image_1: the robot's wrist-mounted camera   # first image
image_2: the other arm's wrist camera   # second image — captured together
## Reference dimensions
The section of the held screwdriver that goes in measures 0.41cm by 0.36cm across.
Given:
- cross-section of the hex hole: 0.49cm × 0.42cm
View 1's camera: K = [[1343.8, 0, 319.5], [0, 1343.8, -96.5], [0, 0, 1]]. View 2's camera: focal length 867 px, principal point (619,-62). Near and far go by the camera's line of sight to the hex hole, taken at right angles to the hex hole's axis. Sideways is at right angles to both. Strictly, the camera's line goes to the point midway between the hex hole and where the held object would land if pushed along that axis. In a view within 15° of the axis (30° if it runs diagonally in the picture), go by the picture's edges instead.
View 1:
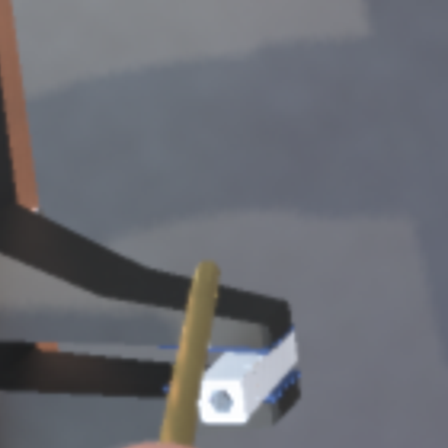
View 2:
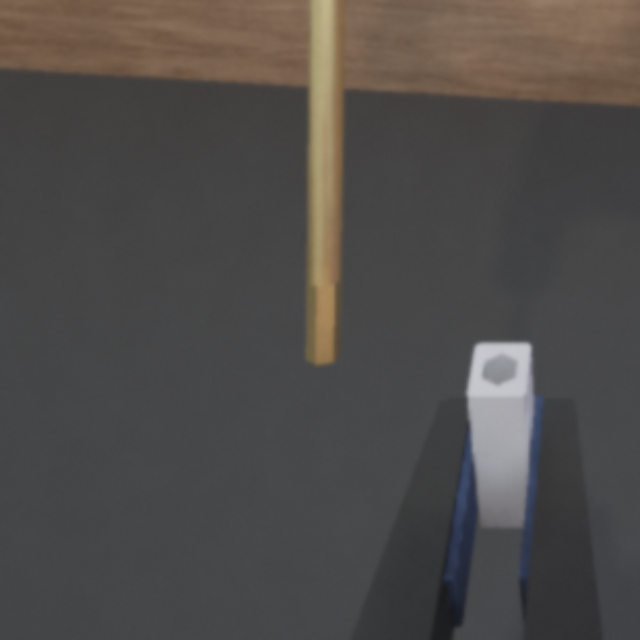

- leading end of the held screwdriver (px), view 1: (207,271)
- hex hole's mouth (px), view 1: (221,401)
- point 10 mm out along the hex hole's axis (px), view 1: (194,429)
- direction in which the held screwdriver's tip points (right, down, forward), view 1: [-0.02, -0.08, 1.00]
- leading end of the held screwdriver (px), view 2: (323,358)
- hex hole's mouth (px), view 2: (500,369)
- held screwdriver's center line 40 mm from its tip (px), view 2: (326,38)
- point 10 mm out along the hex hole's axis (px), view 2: (495,308)
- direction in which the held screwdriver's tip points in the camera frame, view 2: [-0.02, 1.00, 0.03]
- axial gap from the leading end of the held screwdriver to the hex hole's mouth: 0.8 mm
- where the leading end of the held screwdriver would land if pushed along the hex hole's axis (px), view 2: (324,363)
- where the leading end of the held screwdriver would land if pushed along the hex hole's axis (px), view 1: (209,269)
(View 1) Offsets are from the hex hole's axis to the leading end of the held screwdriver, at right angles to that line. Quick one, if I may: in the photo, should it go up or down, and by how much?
Down, 16.5 mm
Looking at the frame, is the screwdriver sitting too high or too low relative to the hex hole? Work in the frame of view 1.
Too high
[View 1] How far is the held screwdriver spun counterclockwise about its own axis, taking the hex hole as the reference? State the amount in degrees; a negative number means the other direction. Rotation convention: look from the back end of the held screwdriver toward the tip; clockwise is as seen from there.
-7.2
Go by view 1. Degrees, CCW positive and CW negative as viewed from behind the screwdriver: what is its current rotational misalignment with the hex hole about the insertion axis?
-7.2°
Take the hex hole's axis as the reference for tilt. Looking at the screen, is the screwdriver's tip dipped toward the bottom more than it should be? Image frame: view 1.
No
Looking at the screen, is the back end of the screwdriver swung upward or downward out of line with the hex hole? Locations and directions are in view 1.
downward
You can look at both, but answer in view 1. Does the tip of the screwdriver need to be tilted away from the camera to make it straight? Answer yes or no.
no
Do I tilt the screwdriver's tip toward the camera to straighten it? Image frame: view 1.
Yes.
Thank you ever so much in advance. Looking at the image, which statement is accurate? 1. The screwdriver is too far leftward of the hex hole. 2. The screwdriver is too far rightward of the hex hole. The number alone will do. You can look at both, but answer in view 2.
1
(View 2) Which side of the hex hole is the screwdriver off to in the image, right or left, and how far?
Left, 20.7 mm
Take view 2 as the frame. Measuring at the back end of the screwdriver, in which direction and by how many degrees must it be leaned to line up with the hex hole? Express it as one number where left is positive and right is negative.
+7.6°
